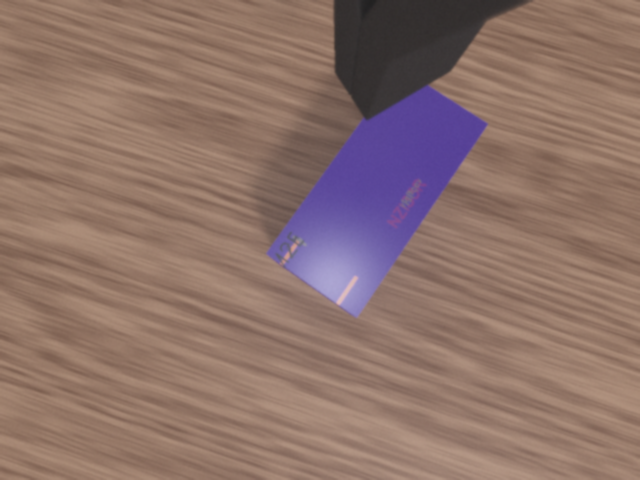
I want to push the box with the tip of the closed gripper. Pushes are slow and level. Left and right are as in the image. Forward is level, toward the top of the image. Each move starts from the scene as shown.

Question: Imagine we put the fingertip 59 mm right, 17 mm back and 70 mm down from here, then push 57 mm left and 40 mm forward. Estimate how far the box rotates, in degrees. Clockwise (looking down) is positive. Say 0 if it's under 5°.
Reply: -53

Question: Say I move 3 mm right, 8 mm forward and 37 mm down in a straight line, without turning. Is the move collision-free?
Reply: Yes

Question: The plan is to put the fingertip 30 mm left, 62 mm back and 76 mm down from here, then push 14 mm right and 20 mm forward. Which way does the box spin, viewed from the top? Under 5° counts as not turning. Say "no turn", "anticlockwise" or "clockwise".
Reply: no turn
